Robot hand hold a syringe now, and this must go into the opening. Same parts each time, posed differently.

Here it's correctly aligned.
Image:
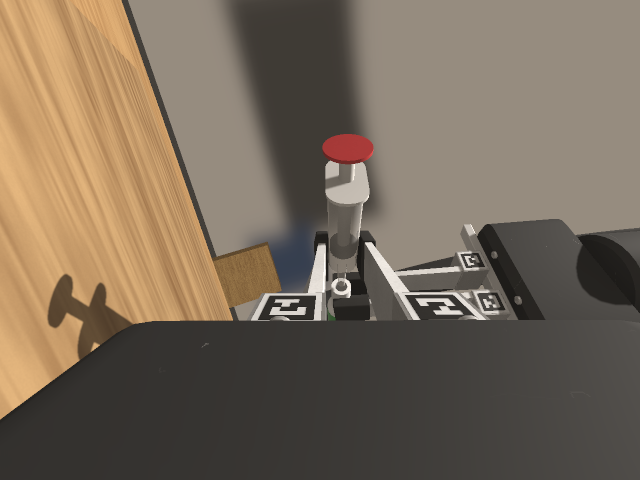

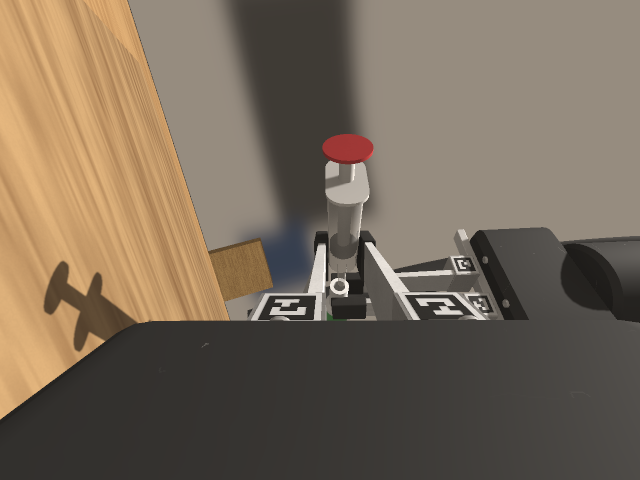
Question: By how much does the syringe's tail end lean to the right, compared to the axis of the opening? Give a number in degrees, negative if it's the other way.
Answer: -2
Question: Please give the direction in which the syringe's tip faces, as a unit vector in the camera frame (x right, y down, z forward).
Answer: [0.03, 0.66, 0.75]
